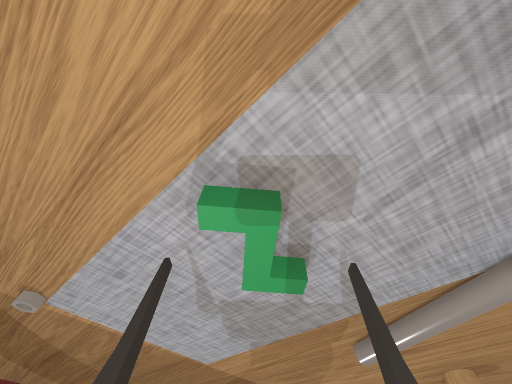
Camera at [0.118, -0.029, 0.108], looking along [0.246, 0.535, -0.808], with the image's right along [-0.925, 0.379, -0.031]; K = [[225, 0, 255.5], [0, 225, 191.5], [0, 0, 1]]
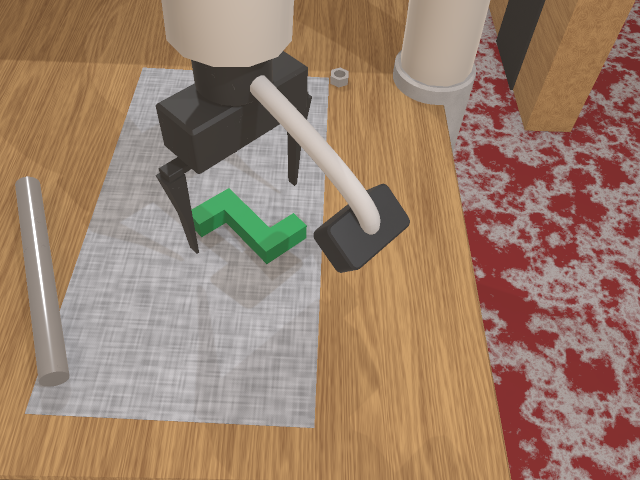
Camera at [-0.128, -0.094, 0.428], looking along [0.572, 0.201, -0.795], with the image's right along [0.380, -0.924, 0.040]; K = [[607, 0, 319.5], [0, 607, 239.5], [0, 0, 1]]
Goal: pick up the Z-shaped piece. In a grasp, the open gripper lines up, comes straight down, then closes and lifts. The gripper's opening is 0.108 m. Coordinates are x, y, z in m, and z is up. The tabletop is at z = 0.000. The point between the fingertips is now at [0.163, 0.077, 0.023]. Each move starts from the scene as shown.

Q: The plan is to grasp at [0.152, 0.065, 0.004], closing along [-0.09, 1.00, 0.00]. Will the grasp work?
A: No.

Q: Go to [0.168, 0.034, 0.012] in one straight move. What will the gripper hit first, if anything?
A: Nothing

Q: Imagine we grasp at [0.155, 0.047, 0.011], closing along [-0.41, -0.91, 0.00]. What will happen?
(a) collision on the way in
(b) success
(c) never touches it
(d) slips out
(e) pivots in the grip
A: a

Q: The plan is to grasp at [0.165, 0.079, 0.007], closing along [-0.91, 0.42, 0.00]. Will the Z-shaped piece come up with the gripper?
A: Yes

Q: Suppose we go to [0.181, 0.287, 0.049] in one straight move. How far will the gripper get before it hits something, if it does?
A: All the way

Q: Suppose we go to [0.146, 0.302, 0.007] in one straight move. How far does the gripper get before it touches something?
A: About 0.144 m
